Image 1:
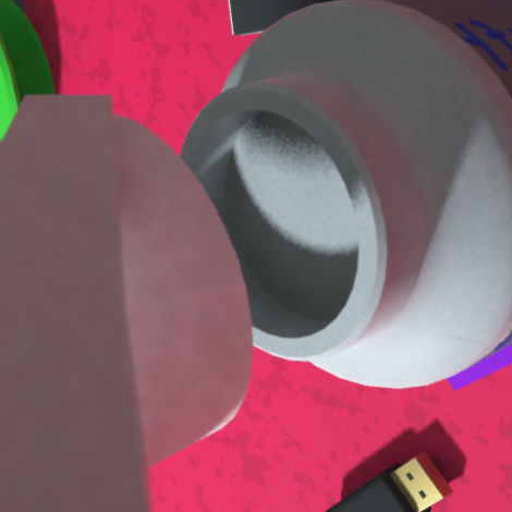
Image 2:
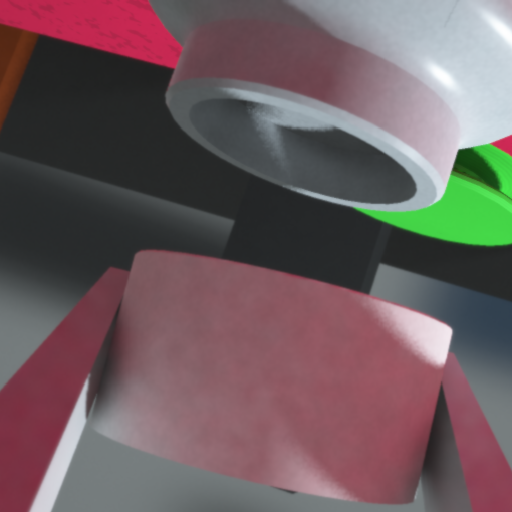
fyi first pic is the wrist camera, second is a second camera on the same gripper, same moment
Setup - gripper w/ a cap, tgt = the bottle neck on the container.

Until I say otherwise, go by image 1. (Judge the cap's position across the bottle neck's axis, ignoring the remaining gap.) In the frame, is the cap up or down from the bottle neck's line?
It's down from the line in the frame.
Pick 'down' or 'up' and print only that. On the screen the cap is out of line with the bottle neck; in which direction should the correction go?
up
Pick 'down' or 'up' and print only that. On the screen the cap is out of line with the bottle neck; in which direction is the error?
down
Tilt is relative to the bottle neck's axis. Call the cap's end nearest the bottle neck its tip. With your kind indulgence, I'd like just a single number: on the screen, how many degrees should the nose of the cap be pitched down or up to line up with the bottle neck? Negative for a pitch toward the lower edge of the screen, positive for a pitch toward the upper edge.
-3°
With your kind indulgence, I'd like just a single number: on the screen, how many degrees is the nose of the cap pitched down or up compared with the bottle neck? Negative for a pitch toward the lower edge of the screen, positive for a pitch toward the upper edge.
+3°
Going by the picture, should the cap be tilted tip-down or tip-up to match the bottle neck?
tip-down
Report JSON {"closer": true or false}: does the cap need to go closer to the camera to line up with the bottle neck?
{"closer": true}
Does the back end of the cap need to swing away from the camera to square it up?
No
